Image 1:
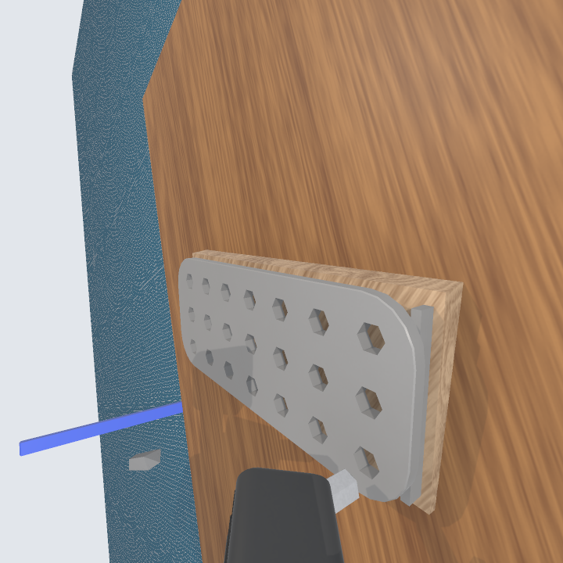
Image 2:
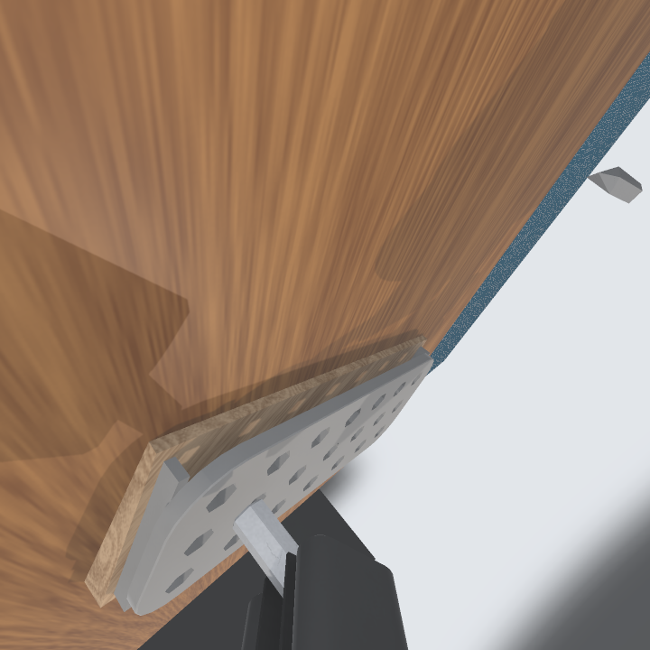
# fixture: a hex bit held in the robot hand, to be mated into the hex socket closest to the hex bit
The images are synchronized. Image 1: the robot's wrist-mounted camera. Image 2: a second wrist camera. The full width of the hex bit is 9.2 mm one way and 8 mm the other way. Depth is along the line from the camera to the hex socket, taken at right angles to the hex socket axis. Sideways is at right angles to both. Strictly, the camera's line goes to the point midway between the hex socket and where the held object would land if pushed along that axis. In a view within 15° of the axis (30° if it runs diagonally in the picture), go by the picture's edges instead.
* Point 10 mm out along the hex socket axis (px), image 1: x=344, y=477
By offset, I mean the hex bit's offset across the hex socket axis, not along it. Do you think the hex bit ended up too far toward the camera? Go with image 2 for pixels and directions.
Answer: Yes
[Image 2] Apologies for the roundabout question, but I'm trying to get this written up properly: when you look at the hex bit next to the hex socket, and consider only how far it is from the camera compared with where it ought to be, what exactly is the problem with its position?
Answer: It's too close to the camera
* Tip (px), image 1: x=348, y=484
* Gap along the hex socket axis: 7 mm
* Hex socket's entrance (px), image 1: x=365, y=462
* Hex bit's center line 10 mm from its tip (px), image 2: x=272, y=546
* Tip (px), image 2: x=245, y=511
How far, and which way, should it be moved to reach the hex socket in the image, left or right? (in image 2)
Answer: 2 mm left
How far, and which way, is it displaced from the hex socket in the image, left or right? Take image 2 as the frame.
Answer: 2 mm right
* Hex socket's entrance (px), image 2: x=222, y=497
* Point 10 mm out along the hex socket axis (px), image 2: x=246, y=529
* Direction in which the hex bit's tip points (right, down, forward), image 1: [0.79, -0.06, 0.60]
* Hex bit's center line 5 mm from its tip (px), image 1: x=337, y=491
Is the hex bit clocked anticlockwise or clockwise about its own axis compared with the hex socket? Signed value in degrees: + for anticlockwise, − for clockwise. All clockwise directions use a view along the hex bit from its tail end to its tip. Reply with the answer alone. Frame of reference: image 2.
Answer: -13
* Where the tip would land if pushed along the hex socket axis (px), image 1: x=364, y=472
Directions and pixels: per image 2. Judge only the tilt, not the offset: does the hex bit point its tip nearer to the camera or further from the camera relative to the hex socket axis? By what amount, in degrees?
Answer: Nearer, 3°
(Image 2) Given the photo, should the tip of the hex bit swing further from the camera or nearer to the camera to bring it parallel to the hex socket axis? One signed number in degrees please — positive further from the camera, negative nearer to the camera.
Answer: +3
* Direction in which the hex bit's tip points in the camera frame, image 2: [-0.68, -0.63, 0.37]
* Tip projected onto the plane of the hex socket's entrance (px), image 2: x=227, y=488
